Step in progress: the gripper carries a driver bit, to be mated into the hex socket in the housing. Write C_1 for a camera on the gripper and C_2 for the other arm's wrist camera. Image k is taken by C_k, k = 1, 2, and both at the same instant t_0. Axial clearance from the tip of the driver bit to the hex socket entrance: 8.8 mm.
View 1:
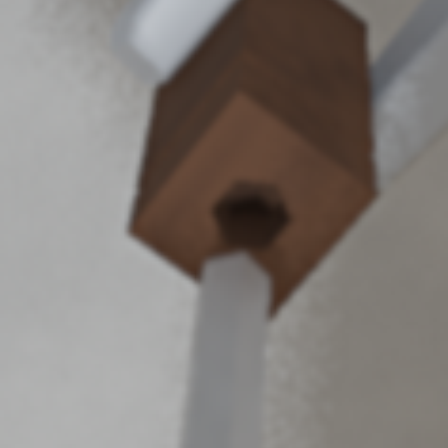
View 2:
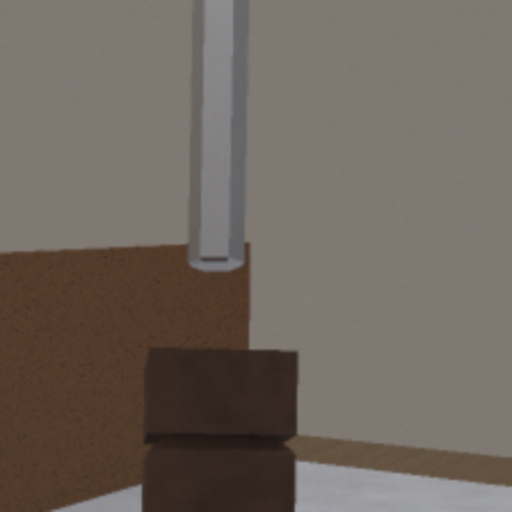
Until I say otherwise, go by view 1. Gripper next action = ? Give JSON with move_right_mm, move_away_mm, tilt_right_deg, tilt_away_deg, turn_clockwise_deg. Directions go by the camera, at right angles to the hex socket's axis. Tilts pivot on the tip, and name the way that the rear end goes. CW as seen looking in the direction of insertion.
{"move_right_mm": 0.9, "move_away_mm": -1.4, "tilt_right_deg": 0, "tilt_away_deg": 0, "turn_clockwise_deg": 21}

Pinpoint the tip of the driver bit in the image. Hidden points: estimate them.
(233, 284)

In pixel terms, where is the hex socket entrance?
(250, 215)

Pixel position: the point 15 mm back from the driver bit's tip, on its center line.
(224, 386)

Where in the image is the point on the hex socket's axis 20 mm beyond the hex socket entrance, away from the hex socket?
(242, 339)

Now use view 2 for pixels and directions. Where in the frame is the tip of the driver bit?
(215, 266)

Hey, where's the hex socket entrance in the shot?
(216, 360)

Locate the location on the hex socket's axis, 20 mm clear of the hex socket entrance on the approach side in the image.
(220, 136)

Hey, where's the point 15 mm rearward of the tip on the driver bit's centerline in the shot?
(219, 100)

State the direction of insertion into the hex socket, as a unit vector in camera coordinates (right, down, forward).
[-0.02, 1.00, 0.01]

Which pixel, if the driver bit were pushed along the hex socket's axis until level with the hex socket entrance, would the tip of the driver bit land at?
(214, 363)

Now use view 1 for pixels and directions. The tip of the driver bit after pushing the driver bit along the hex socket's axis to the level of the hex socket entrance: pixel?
(237, 233)

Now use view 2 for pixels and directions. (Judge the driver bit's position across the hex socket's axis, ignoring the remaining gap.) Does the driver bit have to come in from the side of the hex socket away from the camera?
Yes

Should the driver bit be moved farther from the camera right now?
No

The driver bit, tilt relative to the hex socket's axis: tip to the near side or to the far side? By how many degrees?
0°
